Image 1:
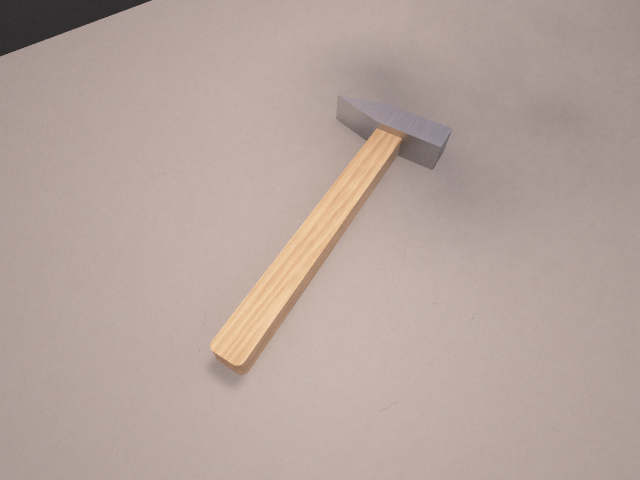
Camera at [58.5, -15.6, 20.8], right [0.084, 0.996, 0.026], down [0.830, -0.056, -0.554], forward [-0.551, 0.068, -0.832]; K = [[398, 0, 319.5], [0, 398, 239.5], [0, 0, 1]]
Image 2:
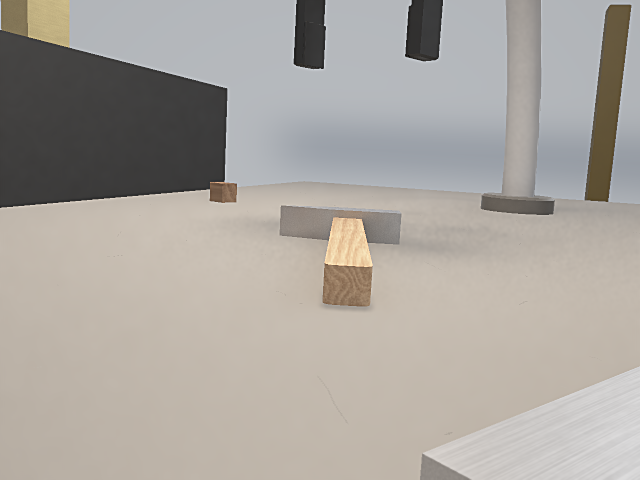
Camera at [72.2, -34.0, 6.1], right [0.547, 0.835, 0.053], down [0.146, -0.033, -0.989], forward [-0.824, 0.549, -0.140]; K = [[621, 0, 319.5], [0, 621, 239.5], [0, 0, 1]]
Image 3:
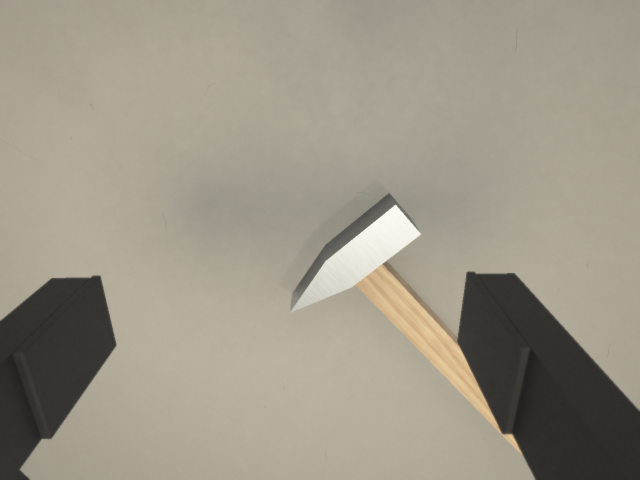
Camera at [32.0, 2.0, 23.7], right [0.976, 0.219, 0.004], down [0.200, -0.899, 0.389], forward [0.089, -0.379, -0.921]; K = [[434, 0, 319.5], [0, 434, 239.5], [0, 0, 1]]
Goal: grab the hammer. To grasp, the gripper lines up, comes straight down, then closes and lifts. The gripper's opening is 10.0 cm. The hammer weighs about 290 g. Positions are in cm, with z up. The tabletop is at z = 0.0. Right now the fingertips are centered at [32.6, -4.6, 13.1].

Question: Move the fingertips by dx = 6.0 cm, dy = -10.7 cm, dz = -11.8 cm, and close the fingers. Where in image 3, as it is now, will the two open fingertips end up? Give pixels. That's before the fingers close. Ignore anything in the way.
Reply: [280, 368] and [436, 367]

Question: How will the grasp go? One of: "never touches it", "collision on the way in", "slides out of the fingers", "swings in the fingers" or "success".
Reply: collision on the way in
